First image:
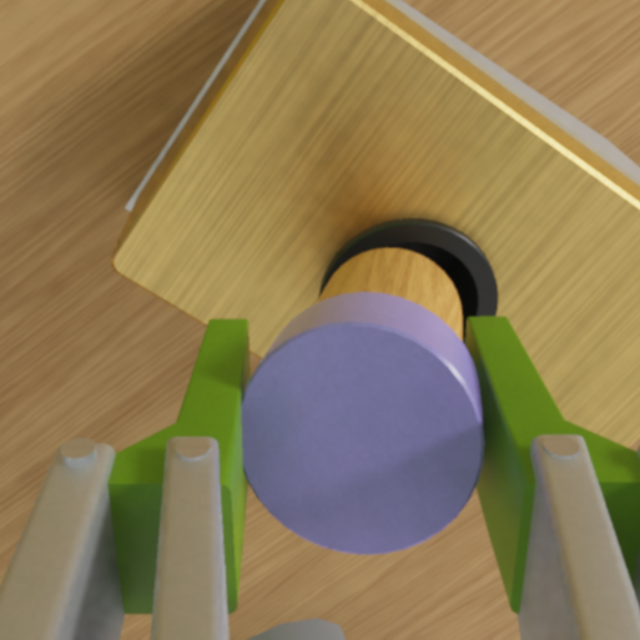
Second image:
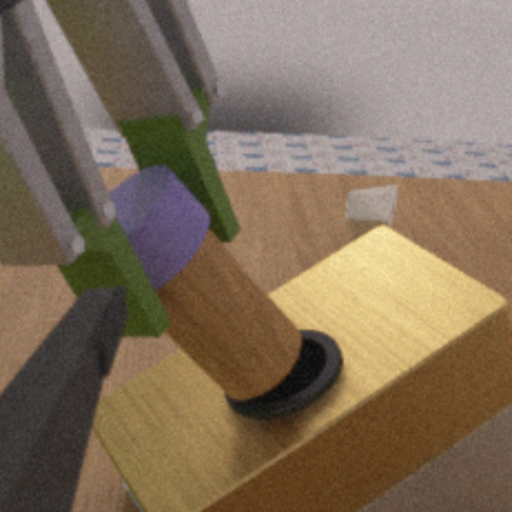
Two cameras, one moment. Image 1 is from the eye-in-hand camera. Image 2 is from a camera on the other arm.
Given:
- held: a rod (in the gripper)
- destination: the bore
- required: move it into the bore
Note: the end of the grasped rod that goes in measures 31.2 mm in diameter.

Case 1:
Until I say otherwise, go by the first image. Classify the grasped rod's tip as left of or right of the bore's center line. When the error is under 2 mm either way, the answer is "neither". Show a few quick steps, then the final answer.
Leading end at (390, 314), bore at (408, 305)
Gap along the axis ≈ 6.4 mm
Pushed straight in, it lands at (388, 301)
Its miss has a component of 19.2 px left
Scale that way ≈ 4.39 px/mm
Offset = 19.2 / 4.39 = 4.4 mm
Answer: Left

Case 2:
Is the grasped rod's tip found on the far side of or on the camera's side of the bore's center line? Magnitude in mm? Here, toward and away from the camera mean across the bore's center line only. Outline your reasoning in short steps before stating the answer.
The first image: leading end at (390, 314), bore at (408, 305)
The second image: leading end at (265, 364), bore at (280, 369)
Let g be the gap along the axis, d the offset away from the first image's camera, and s the offset to the right in the first image
s ≈ -4.4 mm
In the first image it looks 1.1 mm out along the axis: 0.47 g + 0.88 d + 0.02 s = 1.1
In the second image it looks 3.6 mm out along the axis: 0.81 g - 0.28 d + 0.51 s = 3.6
Solving: g = 6.5 mm, d = -2.1 mm
Answer: 2.1 mm to the camera's side

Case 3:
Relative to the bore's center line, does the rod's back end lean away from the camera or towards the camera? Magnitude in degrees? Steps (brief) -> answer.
Leading end at (390, 314)
50 mm back along its center line: (370, 392)
If it were straight, that would be at (416, 449)
The difference has a component of 58.9 px towards the camera
At about 4.82 px/mm, that's 58.9 / 4.82 = 12.2 mm
Its back end leans asin(12.2 / 50) = 14° that way, so its leading end points away from the camera
Answer: 14° towards

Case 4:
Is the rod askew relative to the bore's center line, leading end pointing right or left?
Right
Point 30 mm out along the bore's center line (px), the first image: (424, 374)
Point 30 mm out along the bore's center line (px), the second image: (248, 297)
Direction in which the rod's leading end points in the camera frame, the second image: [0.56, 0.65, 0.52]
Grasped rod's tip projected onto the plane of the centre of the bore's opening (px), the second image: (271, 378)
